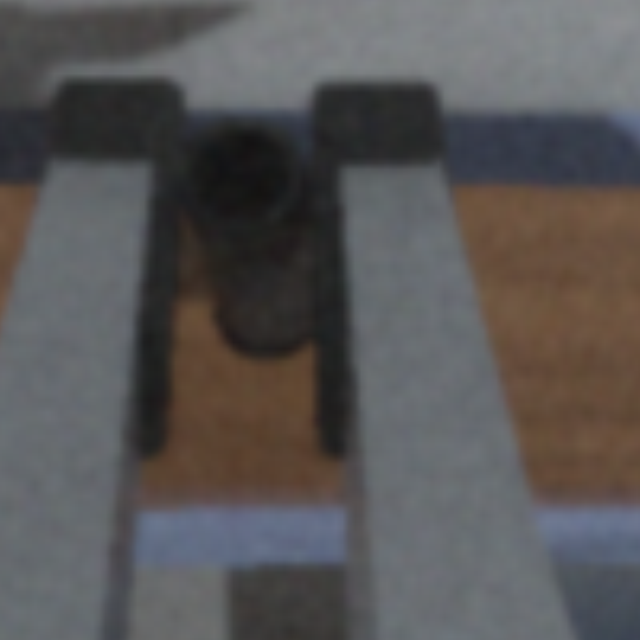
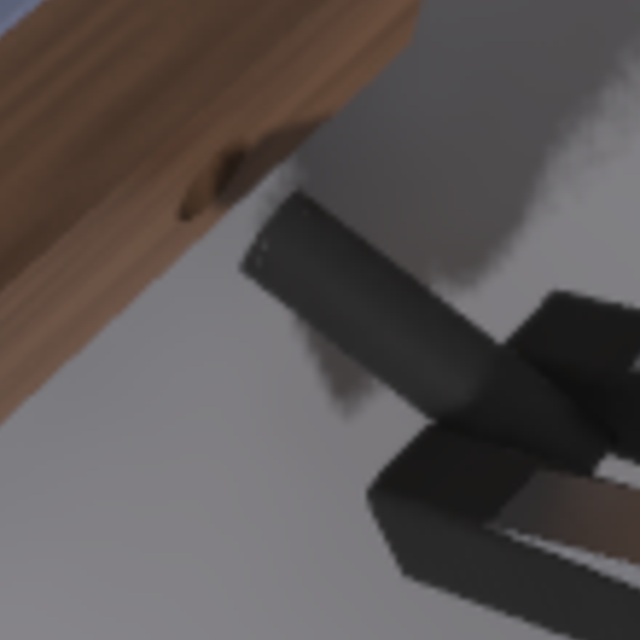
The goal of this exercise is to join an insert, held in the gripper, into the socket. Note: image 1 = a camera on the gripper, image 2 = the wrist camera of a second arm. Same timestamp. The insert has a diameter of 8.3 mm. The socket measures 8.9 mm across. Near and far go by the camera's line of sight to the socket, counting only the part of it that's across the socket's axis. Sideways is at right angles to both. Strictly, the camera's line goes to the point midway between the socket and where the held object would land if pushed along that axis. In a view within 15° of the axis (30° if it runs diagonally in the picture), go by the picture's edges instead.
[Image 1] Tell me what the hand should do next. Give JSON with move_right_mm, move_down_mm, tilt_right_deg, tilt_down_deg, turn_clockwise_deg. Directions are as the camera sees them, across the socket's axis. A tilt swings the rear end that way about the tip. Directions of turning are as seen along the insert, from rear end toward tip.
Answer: {"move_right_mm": -0.2, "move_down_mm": 0.0, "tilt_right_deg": 4, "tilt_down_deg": 4, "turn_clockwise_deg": 0}
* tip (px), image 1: (271, 291)
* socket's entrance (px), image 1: (267, 305)
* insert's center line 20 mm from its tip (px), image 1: (253, 221)
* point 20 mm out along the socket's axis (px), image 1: (270, 258)
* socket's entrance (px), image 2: (212, 179)
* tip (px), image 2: (270, 230)
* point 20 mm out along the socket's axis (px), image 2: (399, 334)
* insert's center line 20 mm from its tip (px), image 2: (468, 384)
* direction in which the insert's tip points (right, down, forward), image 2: [-0.77, -0.55, 0.34]
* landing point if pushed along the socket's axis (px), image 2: (211, 181)
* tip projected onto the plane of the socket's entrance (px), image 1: (270, 305)
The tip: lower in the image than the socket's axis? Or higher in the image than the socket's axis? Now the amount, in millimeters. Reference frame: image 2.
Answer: lower, 0.2 mm
